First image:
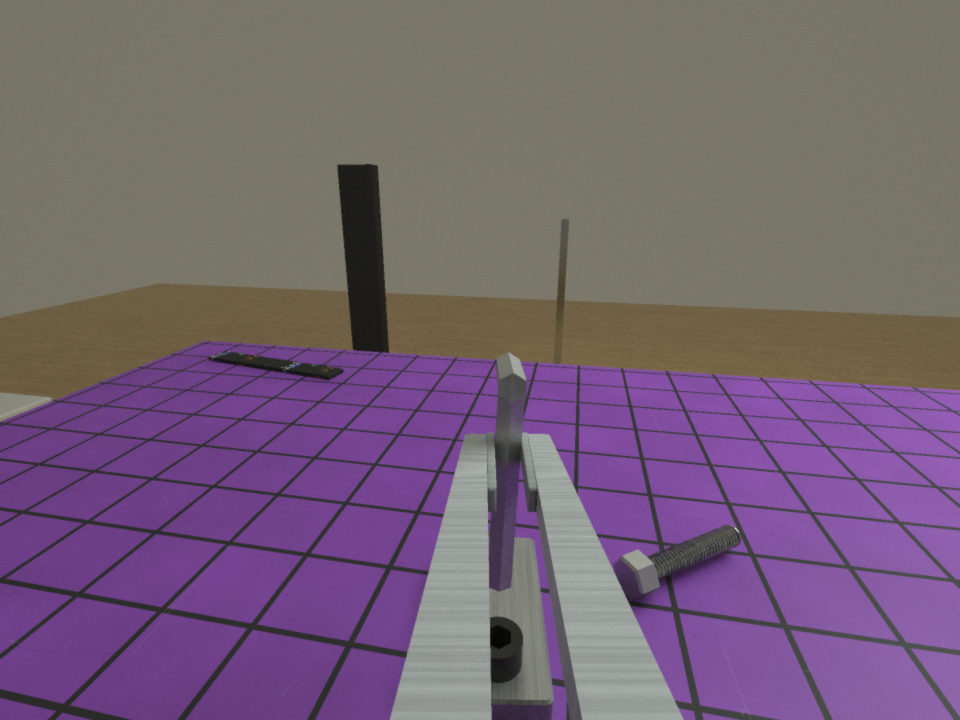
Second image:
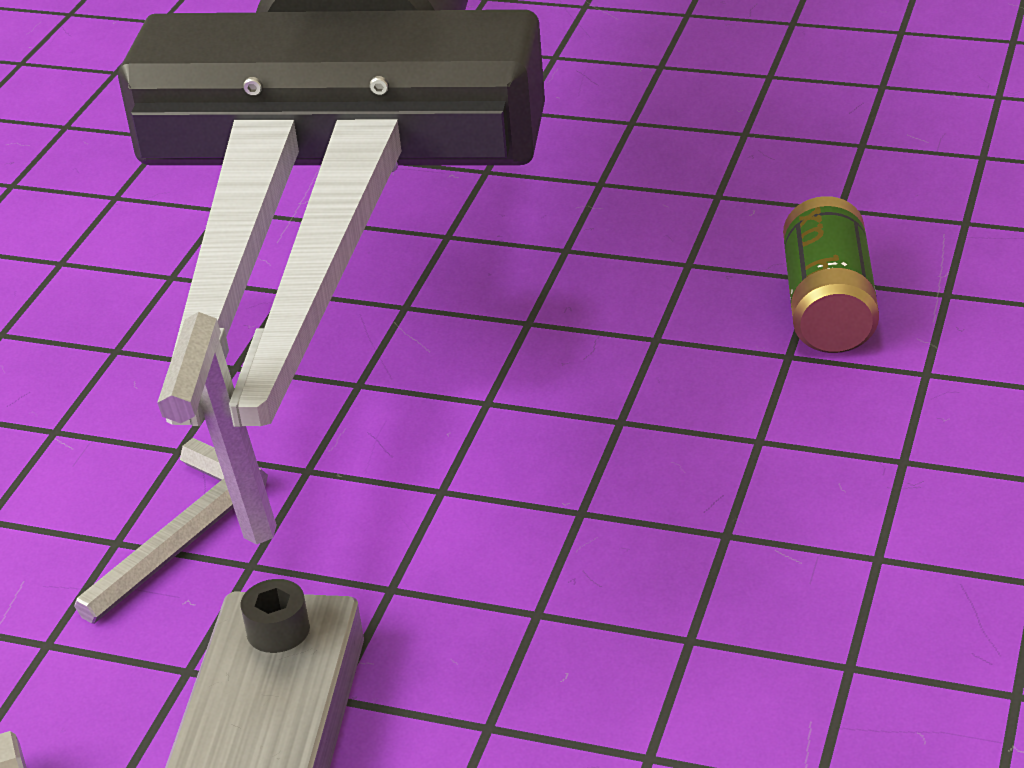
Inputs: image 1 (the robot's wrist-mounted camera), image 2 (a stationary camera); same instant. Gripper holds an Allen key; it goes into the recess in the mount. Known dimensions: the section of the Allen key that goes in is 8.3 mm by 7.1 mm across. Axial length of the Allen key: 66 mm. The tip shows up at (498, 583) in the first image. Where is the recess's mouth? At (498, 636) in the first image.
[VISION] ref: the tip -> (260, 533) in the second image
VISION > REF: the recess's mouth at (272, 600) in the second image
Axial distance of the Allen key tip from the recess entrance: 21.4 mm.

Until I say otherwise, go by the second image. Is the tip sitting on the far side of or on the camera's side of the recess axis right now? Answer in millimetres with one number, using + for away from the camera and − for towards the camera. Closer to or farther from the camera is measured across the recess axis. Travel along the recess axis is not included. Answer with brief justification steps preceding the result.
The second image: tip at (260, 533), recess at (272, 600)
The first image: tip at (498, 583), recess at (498, 636)
Let g be the gap along the axis, d the offset away from the second image's camera, and s the offset to the right in the second image
s ≈ 0.4 mm
In the second image it looks 16.1 mm out along the axis: 0.74 g + 0.68 d = 16.1
In the first image it looks 13.8 mm out along the axis: 0.67 g - 0.69 d - 0.28 s = 13.8
Solving: g = 21.3 mm, d = 0.5 mm
Answer: 0.5
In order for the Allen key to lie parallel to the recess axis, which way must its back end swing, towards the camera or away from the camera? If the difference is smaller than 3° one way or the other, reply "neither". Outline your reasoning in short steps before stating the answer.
If it were straight, the Allen key would be seen about 49° from end-on
It's seen about 45° from end-on
Its back end leans 49 - 45 = 4° towards the camera, so its tip points away from the camera
Answer: away
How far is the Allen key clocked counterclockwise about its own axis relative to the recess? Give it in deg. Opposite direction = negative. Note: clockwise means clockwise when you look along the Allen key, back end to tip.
1
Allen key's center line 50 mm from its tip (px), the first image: (509, 426)
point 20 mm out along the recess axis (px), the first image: (499, 585)
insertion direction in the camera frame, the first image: [0.00, 0.95, 0.32]
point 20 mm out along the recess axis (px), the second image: (260, 539)
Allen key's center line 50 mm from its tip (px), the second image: (211, 379)
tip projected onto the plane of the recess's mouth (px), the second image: (273, 598)
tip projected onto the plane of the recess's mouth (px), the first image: (497, 638)
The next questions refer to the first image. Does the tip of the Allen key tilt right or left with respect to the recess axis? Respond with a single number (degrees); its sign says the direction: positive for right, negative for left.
-2
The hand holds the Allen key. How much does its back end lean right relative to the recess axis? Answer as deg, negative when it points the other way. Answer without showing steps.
2
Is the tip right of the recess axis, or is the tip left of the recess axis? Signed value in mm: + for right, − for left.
-0.2
